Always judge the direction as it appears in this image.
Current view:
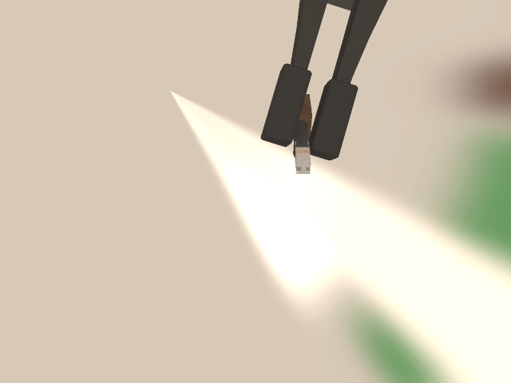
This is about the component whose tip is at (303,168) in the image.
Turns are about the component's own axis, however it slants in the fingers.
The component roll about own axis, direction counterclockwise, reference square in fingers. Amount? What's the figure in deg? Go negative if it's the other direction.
+15
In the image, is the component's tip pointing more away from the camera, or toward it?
Toward
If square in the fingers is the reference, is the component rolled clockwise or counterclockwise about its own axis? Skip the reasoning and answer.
Counterclockwise
